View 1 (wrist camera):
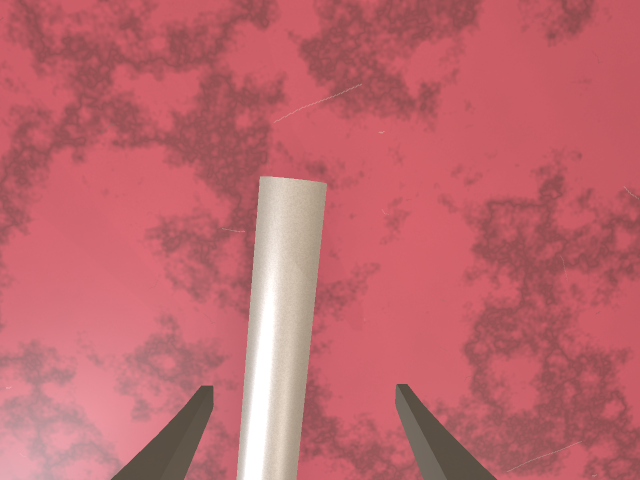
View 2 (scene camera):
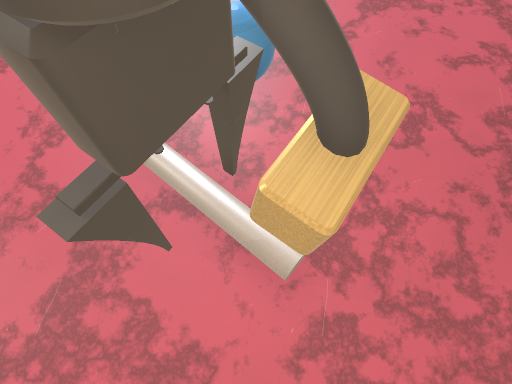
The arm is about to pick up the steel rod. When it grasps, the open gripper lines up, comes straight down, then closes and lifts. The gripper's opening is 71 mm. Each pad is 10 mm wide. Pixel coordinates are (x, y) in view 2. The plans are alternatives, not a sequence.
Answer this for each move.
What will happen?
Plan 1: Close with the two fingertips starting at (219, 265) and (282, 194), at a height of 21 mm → It slips out of the fingers as they lift.
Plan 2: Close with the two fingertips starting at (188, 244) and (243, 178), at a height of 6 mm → It's held firmly, and lifts cleanly.
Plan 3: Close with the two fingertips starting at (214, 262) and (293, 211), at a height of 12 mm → It swings in the fingers, since they grip too far from its center of mass.
